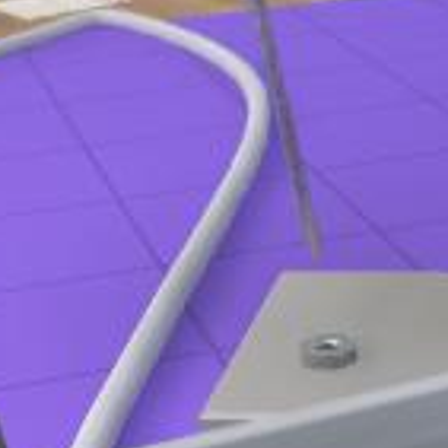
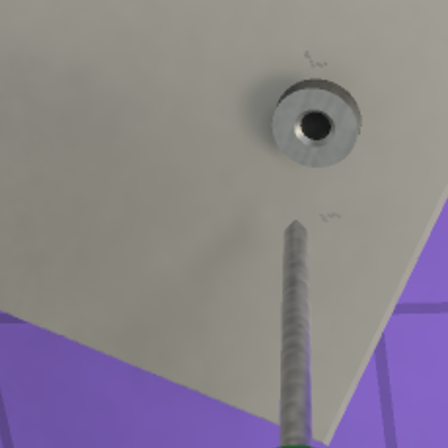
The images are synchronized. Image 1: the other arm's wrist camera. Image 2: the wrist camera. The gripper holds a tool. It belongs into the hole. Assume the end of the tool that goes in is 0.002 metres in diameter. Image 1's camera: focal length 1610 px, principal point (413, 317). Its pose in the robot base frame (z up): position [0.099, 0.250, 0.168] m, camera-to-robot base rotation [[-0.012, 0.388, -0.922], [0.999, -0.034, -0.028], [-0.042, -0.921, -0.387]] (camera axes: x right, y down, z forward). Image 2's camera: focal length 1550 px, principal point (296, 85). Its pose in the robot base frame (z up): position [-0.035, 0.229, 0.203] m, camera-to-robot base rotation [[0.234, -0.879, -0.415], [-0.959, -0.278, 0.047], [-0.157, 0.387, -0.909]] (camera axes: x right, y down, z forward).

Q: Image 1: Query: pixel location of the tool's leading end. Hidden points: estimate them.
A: (317, 260)
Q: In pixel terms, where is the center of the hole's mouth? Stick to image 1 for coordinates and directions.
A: (327, 344)
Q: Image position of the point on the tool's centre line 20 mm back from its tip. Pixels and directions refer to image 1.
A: (285, 120)
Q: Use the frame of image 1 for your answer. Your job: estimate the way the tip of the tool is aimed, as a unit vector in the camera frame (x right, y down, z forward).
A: [0.17, 0.85, 0.50]
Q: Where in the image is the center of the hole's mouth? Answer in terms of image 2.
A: (314, 128)
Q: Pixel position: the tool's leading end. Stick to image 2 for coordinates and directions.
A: (296, 221)
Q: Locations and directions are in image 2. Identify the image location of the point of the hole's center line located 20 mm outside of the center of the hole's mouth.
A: (275, 240)
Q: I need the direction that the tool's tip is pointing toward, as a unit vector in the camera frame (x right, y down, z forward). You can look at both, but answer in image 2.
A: [0.00, -0.30, 0.95]
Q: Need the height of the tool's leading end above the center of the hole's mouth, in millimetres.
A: 10.6
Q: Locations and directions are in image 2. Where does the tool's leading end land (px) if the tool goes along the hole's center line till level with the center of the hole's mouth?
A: (315, 164)
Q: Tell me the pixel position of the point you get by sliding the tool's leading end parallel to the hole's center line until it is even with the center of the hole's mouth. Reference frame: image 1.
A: (322, 335)
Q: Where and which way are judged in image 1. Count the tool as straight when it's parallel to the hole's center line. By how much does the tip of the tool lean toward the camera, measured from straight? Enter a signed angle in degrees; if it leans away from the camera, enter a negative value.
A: -7.1°
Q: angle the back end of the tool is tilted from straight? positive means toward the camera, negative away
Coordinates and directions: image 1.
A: +7.1°
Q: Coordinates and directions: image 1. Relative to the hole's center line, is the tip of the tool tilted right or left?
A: Right
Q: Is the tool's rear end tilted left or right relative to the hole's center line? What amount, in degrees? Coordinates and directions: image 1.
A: 8.0° left
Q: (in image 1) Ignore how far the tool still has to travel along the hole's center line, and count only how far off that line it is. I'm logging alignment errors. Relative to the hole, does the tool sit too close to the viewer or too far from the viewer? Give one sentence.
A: It sits too far from the viewer.
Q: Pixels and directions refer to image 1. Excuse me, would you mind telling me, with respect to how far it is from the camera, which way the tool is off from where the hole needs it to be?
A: Too far from the camera
